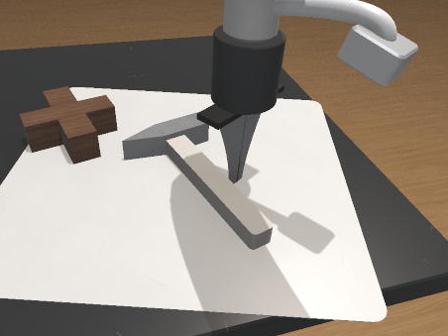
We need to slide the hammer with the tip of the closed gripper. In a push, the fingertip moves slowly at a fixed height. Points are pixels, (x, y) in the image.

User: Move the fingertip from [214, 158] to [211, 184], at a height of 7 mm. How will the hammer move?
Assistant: It slides, and turns clockwise by about 15° (seen from above).
